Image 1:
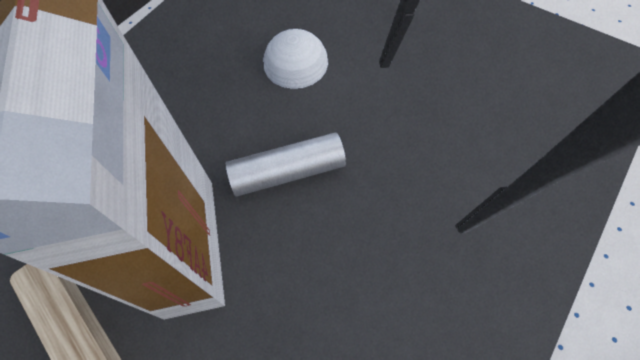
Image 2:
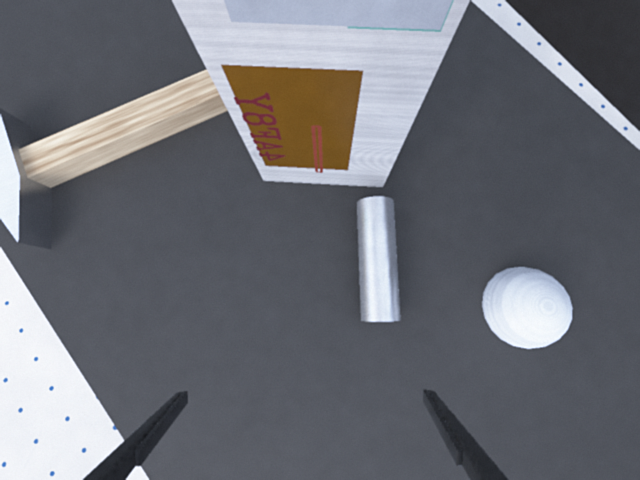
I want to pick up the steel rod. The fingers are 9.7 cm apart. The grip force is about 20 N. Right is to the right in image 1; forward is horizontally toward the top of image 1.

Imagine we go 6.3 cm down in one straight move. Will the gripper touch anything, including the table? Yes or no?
No
